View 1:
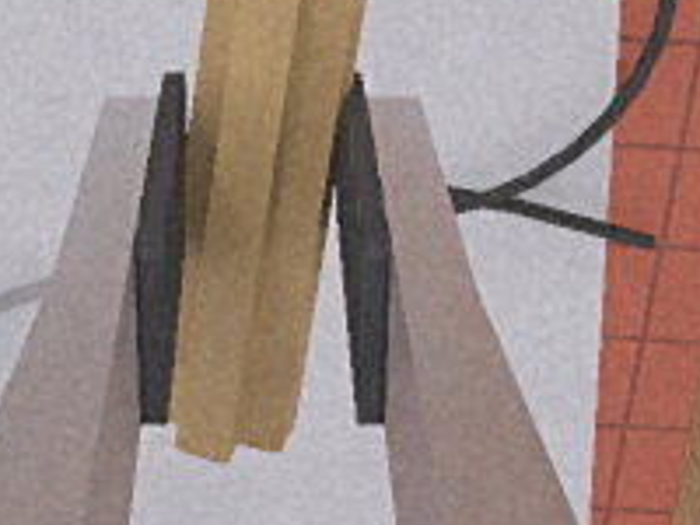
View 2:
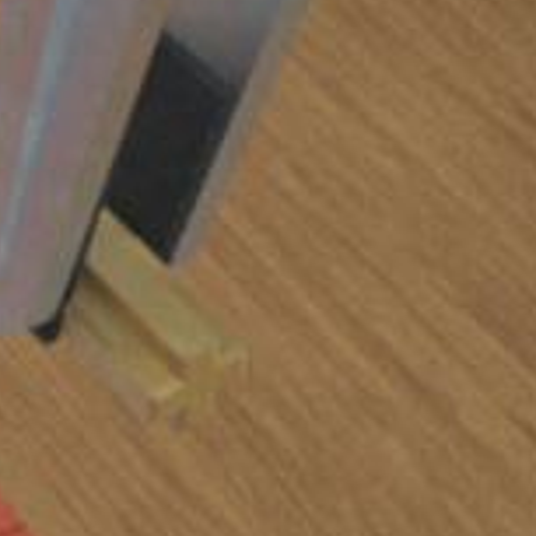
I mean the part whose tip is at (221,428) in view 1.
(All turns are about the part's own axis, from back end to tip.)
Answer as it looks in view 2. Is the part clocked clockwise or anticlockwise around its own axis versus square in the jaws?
Anticlockwise
